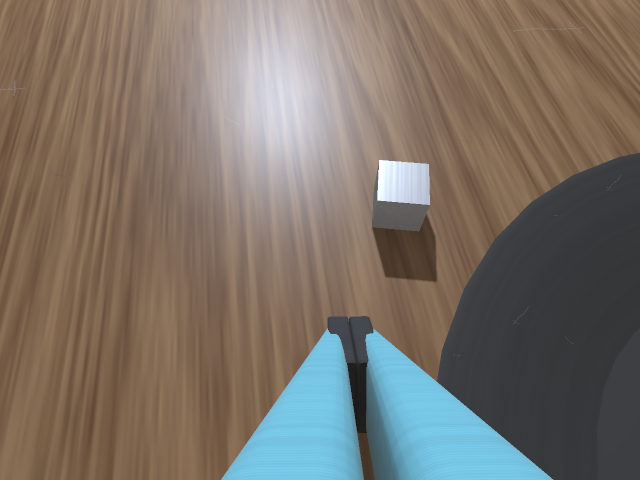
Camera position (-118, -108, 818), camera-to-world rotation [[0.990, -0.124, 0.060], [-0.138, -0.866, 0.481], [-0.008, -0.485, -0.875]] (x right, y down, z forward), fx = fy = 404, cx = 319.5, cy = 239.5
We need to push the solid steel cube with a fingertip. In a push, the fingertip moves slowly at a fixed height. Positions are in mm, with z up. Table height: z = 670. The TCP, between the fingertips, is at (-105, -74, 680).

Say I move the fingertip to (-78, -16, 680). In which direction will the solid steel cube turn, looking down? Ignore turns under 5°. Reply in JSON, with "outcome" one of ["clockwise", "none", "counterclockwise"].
{"outcome": "clockwise"}

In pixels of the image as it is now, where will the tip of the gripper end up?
(389, 196)
